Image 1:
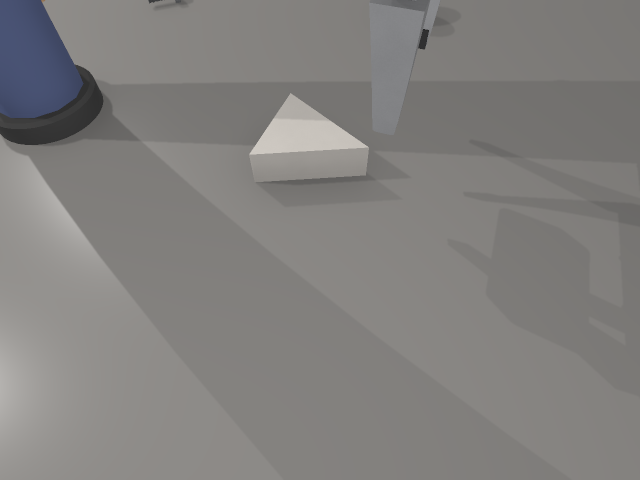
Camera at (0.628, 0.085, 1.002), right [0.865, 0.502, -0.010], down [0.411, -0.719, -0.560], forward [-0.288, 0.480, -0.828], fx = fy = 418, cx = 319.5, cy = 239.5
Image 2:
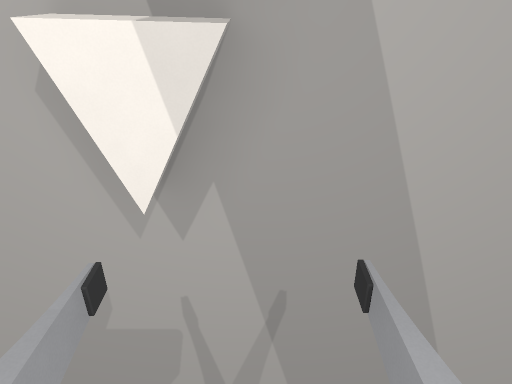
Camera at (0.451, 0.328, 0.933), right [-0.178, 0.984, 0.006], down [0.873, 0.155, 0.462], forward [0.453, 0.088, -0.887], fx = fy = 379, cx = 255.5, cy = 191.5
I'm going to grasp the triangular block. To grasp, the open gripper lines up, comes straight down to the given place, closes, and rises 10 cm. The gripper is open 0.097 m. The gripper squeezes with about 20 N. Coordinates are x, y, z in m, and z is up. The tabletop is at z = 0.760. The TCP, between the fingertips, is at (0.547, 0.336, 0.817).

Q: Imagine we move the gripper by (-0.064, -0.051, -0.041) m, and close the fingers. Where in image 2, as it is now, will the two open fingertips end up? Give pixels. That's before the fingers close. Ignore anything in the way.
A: (9, 65) and (254, 62)

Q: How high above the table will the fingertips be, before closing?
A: 0.016 m

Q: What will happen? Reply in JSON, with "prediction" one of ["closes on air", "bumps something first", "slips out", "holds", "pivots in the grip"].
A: {"prediction": "holds"}

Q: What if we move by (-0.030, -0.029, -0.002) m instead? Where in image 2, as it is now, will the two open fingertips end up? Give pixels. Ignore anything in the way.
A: (22, 193) and (299, 191)

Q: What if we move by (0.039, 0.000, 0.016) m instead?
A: (91, 376) and (335, 374)

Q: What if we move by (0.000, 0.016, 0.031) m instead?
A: (121, 345) and (425, 342)
